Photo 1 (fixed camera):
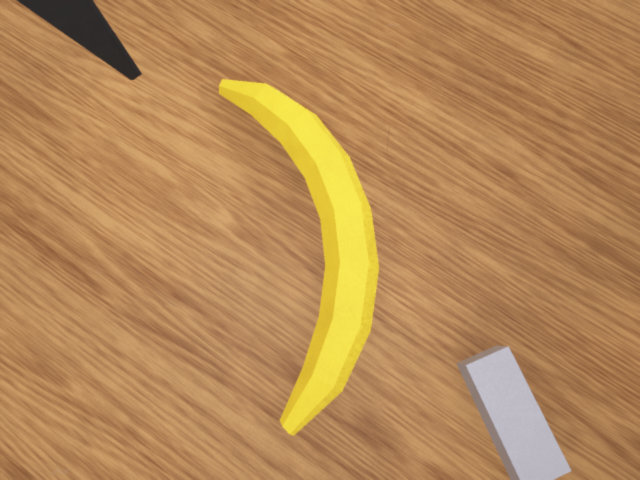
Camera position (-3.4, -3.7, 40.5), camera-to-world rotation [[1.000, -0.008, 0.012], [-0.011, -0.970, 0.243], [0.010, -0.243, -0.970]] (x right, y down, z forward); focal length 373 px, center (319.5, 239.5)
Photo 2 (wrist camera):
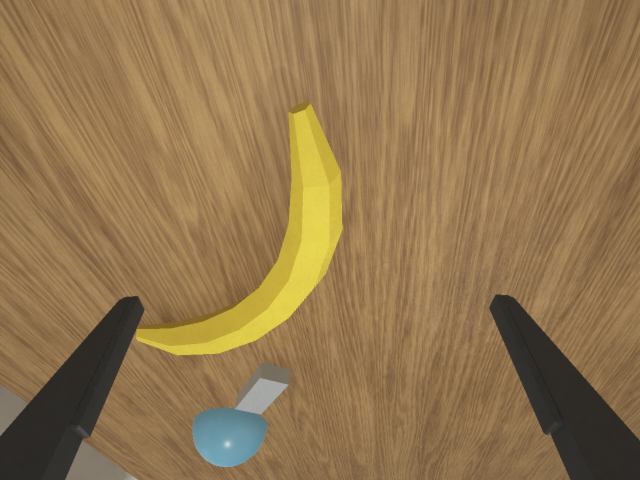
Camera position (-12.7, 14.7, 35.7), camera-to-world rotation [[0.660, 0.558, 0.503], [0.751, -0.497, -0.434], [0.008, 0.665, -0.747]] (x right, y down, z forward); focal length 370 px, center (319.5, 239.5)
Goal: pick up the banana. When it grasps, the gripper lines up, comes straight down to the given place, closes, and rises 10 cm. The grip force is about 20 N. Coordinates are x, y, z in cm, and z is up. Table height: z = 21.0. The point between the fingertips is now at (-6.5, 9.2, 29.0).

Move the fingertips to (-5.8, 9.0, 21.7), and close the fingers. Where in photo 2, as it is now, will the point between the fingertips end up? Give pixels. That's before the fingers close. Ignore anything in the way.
(324, 181)

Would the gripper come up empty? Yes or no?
No

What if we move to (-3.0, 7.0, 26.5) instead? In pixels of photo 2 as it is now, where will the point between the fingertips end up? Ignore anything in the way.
(332, 317)
